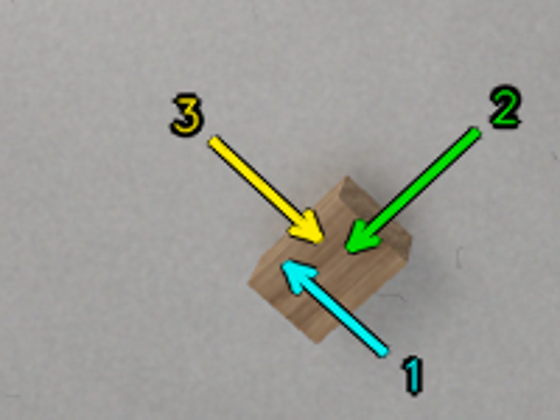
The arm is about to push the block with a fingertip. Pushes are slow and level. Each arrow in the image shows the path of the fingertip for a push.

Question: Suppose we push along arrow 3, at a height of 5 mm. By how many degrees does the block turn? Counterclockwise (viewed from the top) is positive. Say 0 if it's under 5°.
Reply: 0
